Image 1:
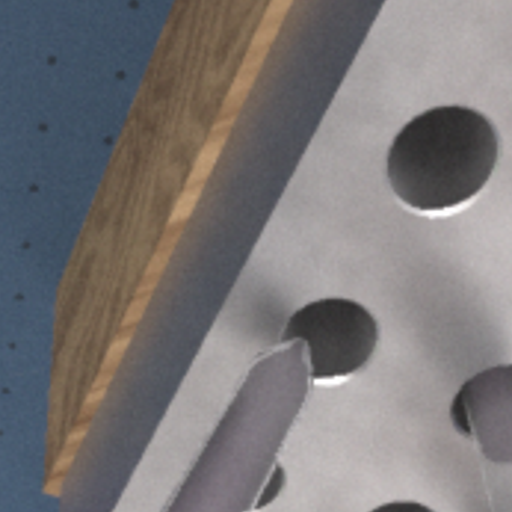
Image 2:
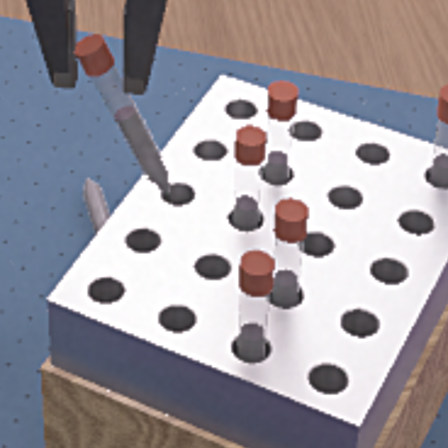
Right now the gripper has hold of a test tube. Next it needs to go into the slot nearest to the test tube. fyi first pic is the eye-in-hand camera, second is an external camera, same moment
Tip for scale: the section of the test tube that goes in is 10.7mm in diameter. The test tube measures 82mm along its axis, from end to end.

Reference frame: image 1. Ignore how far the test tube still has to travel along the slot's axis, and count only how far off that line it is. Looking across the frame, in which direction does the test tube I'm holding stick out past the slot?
To the left.

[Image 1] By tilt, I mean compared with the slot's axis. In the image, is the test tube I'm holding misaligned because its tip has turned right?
Yes

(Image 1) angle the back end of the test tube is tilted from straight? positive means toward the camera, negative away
+6°

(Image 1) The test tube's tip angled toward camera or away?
away

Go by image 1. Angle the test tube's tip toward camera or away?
toward

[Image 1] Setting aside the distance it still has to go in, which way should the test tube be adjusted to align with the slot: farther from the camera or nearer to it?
Farther
